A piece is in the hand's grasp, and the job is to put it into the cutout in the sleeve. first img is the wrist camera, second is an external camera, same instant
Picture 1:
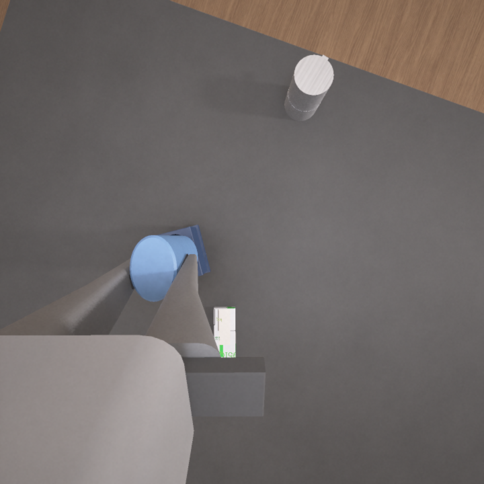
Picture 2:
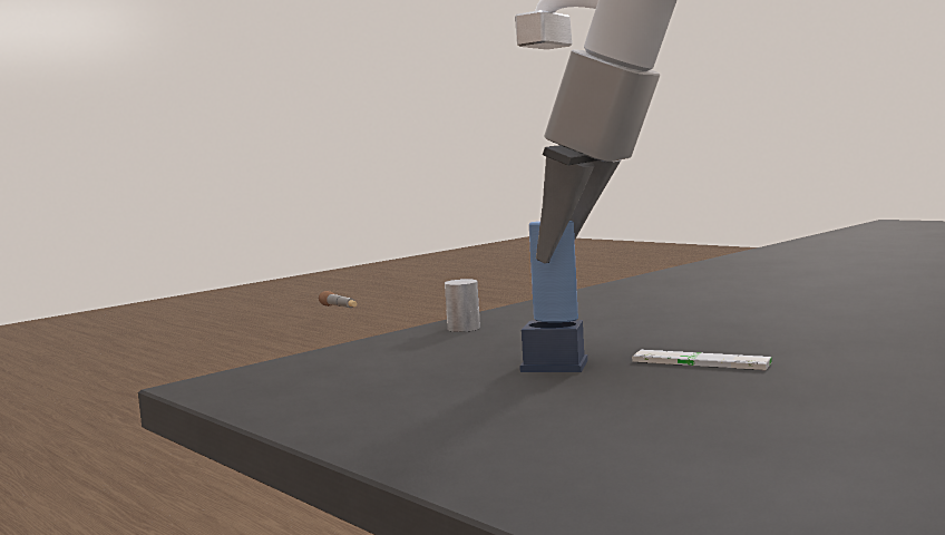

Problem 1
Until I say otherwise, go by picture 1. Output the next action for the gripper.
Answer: Roll the piece 14° anticlockwise, as seen from its rear end. Move the piece 4.4 mm to the left and 1.0 mm toward the top of the picture. Then guide it straight in.

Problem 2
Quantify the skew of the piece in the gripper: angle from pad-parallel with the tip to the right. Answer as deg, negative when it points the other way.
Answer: -2

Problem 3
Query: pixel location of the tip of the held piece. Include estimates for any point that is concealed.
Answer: [182, 257]

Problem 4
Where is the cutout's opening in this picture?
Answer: [178, 255]

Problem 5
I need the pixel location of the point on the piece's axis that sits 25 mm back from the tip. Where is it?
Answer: [175, 260]

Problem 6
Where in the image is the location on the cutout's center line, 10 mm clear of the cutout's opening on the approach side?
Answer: [174, 256]

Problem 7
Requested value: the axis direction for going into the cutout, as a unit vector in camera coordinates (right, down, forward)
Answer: [0.00, -0.03, 1.00]

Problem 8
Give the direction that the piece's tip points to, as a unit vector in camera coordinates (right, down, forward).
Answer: [-0.02, -0.02, 1.00]

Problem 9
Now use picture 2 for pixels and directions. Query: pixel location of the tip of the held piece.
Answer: [555, 319]

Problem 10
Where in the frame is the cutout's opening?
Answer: [552, 324]

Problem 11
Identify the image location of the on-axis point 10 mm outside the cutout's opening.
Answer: [551, 310]

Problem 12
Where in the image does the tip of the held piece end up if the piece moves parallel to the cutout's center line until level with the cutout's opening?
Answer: [556, 323]

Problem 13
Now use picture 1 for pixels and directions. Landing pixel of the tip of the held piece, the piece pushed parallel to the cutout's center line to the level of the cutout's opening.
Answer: [183, 256]

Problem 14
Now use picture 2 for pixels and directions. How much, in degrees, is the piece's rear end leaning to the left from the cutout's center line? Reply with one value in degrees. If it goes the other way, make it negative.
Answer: 0

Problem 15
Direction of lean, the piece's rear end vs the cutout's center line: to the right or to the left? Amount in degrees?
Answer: 0°
